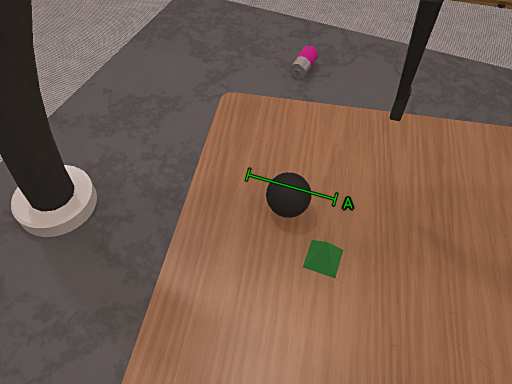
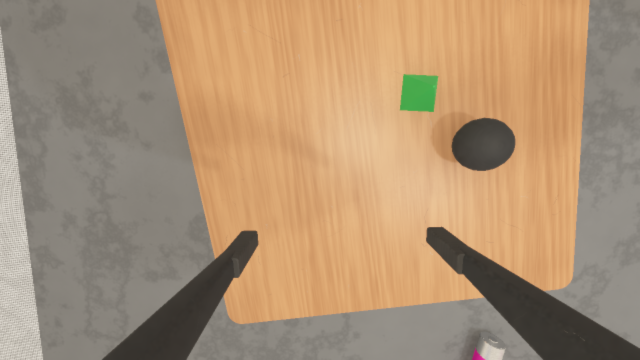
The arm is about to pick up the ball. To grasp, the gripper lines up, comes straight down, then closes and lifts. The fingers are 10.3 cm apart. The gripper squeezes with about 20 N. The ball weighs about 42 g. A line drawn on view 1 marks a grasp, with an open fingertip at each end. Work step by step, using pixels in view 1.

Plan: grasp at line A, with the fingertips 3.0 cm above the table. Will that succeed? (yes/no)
Open fingertips: [248, 174] and [335, 199]
Way in: clear.
The fingers overlap it by 2.0 cm from their tips.
Width at the pads: 4.8 cm
Once gripped, the pads press on it about 15° from head-on.
Weight: about 42 g
Center of mass: [288, 195], 0.8 cm horizontally from the middle of where it's gripped
The pads can hold that.
Answer: yes
